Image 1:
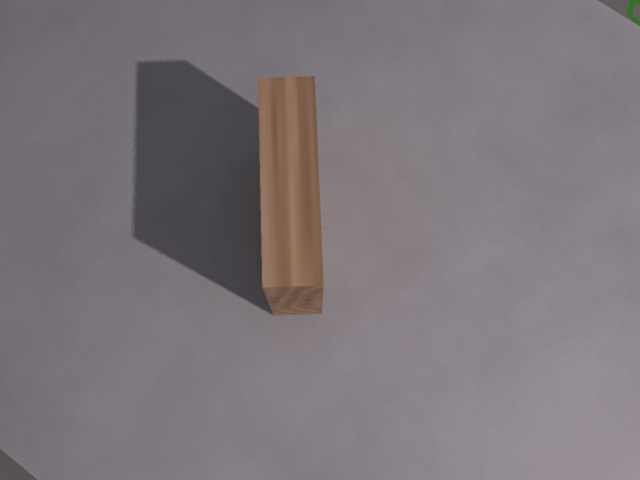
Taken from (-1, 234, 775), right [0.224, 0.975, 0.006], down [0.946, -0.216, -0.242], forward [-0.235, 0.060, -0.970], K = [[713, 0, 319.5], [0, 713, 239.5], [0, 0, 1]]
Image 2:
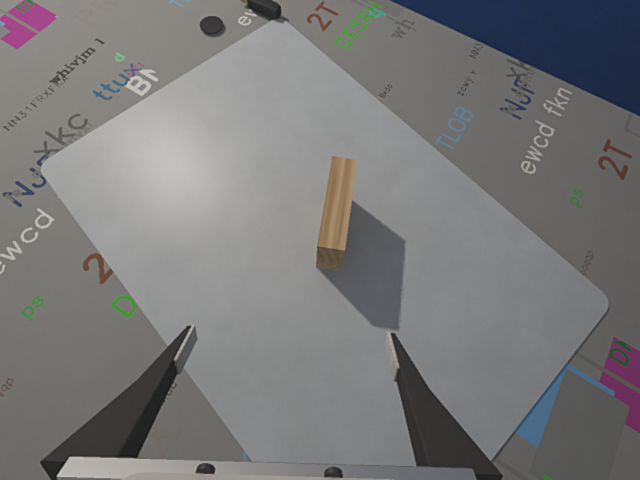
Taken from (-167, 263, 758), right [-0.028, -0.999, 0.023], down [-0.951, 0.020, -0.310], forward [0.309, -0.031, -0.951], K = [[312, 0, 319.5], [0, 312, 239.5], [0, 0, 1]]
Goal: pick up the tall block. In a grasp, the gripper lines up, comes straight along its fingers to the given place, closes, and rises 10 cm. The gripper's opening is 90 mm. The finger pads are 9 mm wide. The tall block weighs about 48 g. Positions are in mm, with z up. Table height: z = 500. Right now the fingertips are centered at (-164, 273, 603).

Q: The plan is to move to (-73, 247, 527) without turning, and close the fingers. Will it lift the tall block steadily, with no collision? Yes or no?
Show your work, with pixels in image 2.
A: Open fingertips: (273, 215) and (385, 219)
Their height above the table: 27 mm
Way in: clear.
The fingers overlap it by 50 mm from their tips.
Width at the pads: 21 mm
Once gripped, the pads press on it head-on.
Weight: about 48 g
Center of mass: (335, 217)
The pads can hold that.
Answer: Yes

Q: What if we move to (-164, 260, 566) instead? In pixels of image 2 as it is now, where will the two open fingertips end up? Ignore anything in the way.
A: (240, 333) and (393, 338)

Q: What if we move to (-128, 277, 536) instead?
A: (228, 282) and (354, 287)

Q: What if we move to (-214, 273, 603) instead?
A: (184, 454) and (396, 461)

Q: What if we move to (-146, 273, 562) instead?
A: (222, 304) and (368, 309)

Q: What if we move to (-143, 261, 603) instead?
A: (224, 288) and (405, 294)

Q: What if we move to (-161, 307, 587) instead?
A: (139, 330) and (312, 336)

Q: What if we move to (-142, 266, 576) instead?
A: (227, 294) and (383, 299)

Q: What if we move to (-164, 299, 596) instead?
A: (147, 333) and (330, 340)
